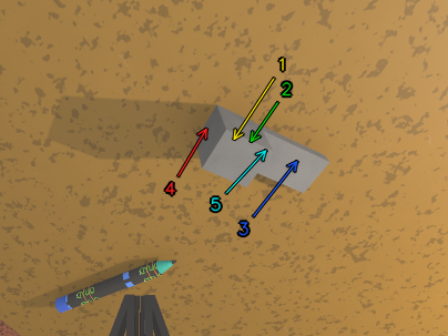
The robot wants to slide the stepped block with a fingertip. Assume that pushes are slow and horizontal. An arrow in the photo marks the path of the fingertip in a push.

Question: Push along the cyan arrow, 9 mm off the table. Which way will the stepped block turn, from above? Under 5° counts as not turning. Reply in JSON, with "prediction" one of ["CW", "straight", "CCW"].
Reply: {"prediction": "CCW"}
